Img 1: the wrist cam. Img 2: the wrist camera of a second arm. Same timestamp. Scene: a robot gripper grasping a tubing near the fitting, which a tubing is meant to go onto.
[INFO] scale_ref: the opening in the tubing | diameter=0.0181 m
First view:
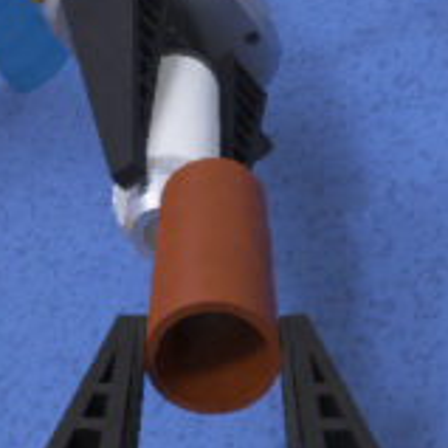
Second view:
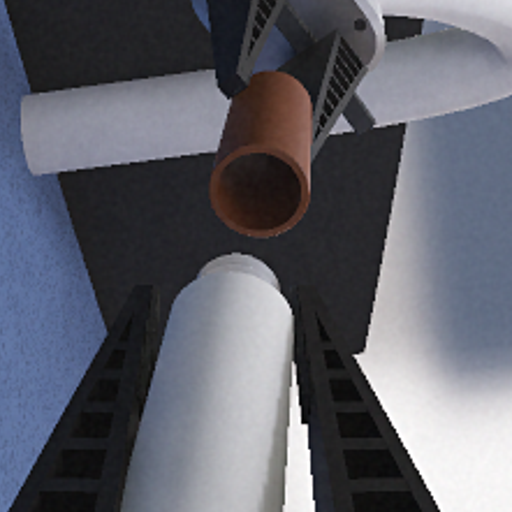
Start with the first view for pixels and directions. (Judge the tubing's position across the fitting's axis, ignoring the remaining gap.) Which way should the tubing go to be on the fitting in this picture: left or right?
left
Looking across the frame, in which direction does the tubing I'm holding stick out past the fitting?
To the right.
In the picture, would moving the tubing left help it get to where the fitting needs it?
Yes
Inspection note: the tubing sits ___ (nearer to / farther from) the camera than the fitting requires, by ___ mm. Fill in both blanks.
Nearer to, 12.9 mm
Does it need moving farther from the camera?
Yes.
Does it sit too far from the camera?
No.
